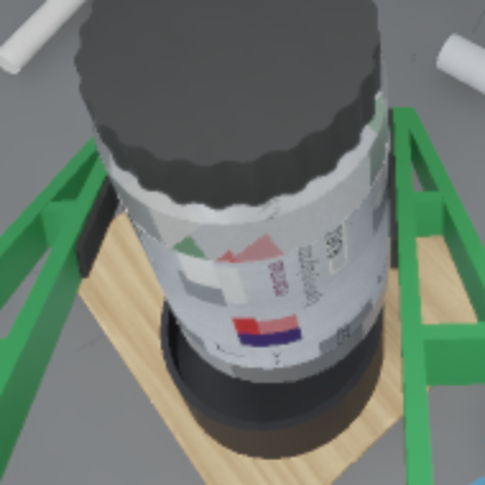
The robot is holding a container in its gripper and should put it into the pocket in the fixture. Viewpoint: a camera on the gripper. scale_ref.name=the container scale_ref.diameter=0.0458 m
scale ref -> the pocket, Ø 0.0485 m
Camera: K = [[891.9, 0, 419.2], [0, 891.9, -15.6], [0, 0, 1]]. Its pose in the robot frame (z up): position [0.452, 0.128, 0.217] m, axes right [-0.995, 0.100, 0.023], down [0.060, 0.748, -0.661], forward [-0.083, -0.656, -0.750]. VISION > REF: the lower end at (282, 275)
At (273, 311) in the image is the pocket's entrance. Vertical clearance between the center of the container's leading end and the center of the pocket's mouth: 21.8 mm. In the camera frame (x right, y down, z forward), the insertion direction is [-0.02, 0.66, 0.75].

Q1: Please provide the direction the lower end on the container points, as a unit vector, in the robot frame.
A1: [0.00, 0.00, -1.00]
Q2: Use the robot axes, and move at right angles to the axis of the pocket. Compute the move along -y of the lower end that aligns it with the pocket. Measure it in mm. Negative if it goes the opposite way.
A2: 1.1
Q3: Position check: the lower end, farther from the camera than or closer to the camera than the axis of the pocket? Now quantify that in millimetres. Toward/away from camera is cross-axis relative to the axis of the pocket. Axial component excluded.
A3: 2.0 mm closer
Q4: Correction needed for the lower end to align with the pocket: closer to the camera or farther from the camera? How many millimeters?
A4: 2.0 mm farther
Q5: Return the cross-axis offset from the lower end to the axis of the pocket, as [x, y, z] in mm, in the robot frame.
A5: [4.2, -1.1, 0.0]
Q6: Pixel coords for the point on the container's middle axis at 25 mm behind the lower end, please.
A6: (270, 221)
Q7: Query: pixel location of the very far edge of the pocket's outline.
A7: (251, 220)
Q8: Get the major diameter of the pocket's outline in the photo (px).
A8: 217
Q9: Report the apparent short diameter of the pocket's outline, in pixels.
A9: 196
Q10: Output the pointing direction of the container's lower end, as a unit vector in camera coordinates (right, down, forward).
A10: [-0.03, 0.66, 0.75]
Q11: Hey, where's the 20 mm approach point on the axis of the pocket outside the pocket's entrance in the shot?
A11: (263, 275)
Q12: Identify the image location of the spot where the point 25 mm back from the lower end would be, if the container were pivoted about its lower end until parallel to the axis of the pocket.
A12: (270, 222)
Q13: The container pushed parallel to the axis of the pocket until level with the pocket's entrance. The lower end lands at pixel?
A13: (291, 314)
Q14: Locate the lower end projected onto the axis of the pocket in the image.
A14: (262, 272)
